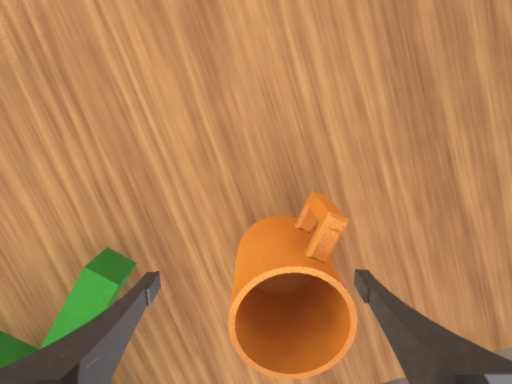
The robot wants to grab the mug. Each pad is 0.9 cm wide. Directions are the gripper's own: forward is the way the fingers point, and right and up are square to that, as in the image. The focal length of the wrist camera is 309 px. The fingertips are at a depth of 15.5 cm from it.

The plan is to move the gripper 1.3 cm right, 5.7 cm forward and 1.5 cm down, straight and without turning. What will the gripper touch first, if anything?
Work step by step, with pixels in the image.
Path of the gripper's tip: [257, 277] to [275, 255]
Height above the table: 8.7 cm to 3.0 cm
Nothing is in the way.
Answer: Nothing

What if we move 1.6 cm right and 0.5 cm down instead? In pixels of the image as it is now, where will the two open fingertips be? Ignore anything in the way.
[192, 288] and [384, 285]
